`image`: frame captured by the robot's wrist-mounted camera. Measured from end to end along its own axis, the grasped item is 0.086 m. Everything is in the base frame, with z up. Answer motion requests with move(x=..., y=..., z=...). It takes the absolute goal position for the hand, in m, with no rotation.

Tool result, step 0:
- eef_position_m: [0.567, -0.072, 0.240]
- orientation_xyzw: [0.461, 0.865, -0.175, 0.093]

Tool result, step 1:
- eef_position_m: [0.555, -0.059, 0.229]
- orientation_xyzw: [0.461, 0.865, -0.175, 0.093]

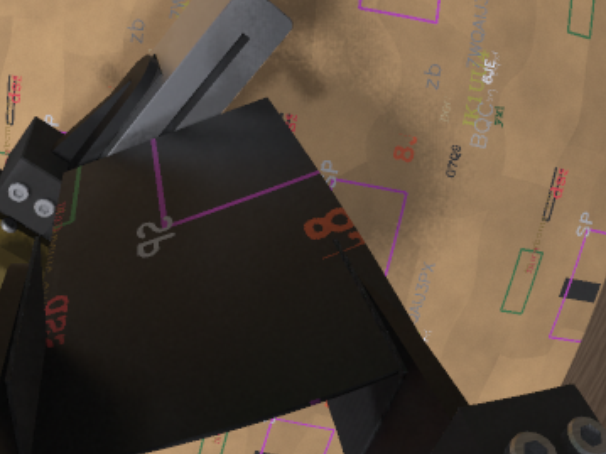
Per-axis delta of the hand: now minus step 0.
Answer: [-0.012, 0.013, -0.011]
